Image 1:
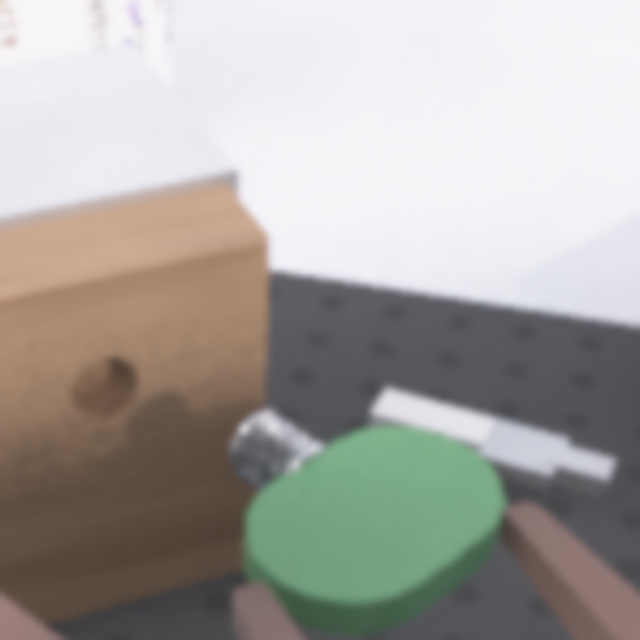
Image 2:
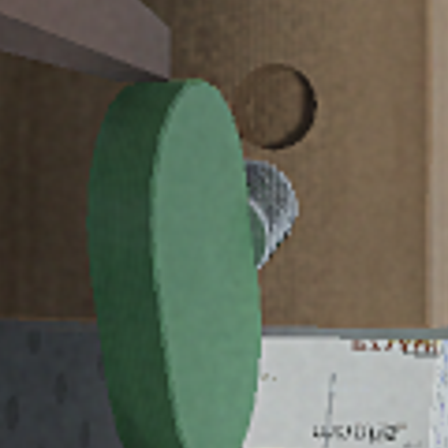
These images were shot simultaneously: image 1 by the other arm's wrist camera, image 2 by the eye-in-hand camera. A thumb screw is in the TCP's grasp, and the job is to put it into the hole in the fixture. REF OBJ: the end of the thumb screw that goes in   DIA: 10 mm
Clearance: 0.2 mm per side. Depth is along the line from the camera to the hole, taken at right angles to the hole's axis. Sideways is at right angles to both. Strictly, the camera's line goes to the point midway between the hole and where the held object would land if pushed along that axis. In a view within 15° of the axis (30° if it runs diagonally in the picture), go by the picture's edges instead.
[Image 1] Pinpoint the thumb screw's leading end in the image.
(253, 442)

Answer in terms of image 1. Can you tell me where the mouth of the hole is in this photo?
(105, 388)

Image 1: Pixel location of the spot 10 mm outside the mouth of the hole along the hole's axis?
(130, 427)

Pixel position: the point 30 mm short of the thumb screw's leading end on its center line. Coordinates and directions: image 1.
(418, 555)

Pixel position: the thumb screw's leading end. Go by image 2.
(252, 202)

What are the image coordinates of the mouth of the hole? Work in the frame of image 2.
(274, 106)

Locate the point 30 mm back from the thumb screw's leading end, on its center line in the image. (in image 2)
(152, 312)

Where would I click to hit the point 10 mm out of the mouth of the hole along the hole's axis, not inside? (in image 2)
(251, 98)

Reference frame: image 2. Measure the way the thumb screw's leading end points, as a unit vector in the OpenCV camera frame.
[0.24, -0.27, 0.93]

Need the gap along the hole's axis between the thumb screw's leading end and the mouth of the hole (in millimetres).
25.0 mm

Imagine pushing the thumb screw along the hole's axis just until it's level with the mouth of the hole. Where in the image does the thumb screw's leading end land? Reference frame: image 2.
(309, 210)

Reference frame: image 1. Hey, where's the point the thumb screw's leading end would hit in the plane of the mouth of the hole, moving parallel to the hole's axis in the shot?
(183, 344)

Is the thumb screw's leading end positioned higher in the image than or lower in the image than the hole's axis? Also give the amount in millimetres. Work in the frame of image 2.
lower, 12.3 mm

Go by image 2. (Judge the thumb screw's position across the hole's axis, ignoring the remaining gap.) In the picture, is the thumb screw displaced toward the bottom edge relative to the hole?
Yes

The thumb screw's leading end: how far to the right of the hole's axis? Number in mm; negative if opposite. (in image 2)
4.3

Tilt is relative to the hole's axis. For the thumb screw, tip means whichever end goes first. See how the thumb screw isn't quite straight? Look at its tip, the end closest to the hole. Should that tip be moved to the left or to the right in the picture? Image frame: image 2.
Left

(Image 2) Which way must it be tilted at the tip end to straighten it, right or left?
left

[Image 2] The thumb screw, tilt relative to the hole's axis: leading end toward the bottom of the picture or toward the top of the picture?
up

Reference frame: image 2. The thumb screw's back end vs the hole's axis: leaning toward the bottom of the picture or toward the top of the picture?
down

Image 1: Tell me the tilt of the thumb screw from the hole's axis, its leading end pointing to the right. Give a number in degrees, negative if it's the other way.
-18

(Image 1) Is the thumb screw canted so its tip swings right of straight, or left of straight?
Left
